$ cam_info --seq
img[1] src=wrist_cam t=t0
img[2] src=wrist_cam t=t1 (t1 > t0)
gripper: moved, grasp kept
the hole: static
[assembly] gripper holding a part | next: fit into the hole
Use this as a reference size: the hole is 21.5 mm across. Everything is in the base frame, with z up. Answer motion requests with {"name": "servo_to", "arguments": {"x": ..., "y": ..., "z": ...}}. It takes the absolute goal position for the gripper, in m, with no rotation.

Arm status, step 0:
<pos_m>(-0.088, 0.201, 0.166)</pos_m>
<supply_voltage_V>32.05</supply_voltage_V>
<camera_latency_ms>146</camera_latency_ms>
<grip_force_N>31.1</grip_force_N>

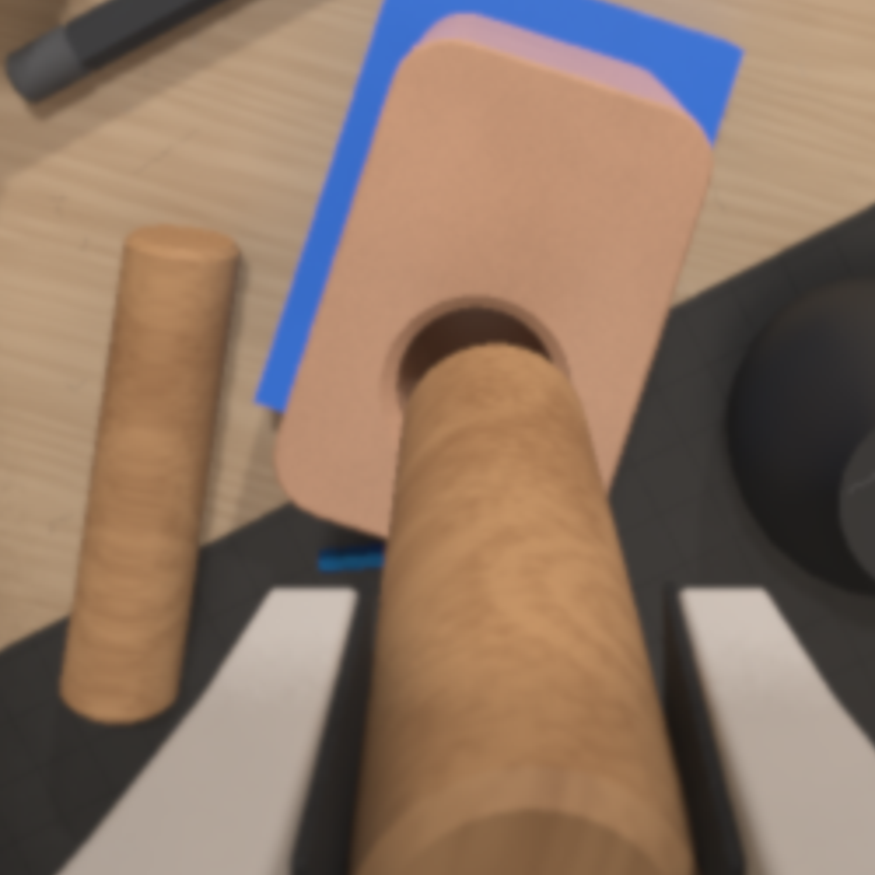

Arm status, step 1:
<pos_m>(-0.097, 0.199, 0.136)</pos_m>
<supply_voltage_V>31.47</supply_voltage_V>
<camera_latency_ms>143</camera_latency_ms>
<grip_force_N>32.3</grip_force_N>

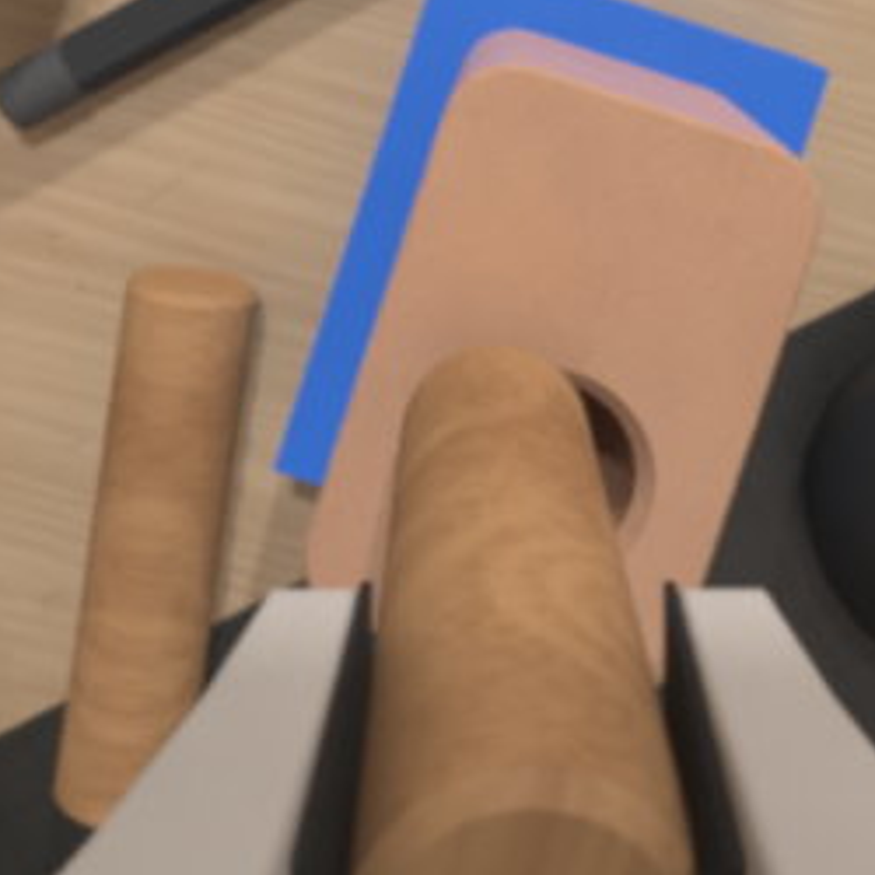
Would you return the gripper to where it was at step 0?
{"name": "servo_to", "arguments": {"x": -0.088, "y": 0.201, "z": 0.166}}
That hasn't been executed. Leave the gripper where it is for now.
{"name": "servo_to", "arguments": {"x": -0.097, "y": 0.199, "z": 0.136}}
